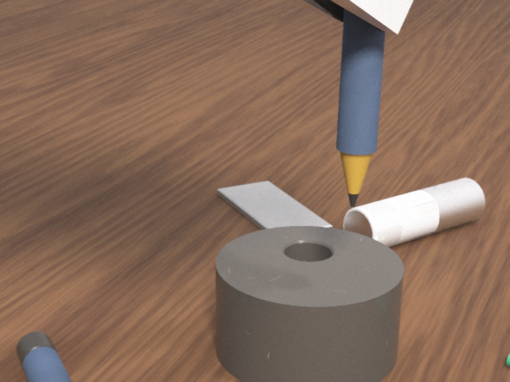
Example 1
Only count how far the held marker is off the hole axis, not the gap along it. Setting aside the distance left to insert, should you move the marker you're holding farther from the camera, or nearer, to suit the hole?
Farther
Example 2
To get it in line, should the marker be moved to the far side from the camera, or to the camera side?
To the far side from the camera, 33.8 mm.
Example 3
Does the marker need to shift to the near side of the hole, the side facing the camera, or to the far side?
far
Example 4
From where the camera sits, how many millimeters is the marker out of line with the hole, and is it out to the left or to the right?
14.3 mm, to the right
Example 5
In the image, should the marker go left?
Yes
